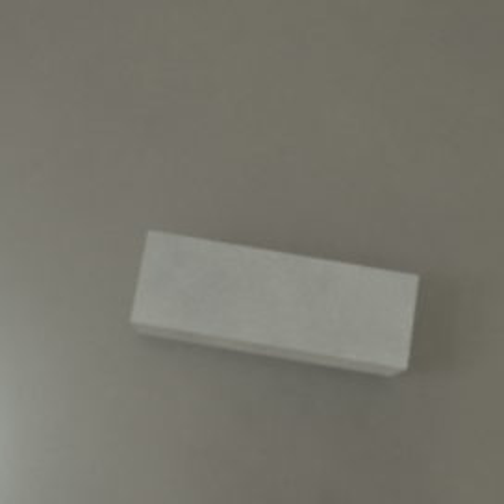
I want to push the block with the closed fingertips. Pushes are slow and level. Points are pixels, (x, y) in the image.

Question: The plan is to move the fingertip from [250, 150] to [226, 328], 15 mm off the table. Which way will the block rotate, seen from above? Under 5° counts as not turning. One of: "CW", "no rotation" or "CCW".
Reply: CCW
